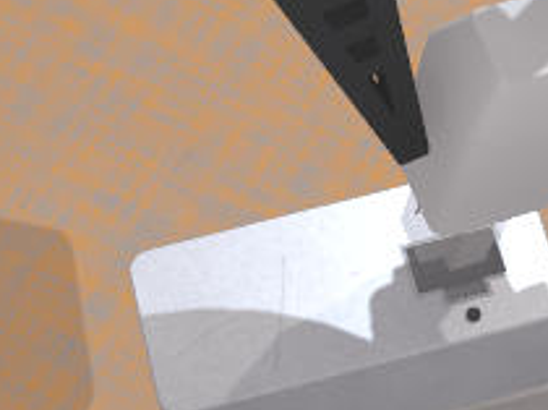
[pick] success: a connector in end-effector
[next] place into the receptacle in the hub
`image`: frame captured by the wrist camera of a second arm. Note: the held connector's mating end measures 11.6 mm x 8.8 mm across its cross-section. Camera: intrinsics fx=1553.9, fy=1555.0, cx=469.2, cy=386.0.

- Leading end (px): [449, 230]
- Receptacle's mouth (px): [455, 260]
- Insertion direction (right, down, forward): [0.01, 0.40, 0.92]
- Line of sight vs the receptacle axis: 28°
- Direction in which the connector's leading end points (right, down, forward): [-0.21, 0.38, 0.90]
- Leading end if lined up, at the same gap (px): [454, 237]
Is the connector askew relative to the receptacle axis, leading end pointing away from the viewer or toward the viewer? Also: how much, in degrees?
Away, 1°
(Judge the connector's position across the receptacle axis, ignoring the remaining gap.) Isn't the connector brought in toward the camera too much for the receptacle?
No
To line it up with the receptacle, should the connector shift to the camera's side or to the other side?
the camera's side
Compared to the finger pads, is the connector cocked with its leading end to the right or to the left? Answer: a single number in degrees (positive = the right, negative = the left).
-16
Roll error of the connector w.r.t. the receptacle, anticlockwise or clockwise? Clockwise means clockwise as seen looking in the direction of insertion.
Anticlockwise
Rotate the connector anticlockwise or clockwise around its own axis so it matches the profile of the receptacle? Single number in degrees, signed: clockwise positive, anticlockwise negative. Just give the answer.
8
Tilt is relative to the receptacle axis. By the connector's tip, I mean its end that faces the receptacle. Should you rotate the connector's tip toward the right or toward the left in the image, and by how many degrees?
Toward the right, 13°
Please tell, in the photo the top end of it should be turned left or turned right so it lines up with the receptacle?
left
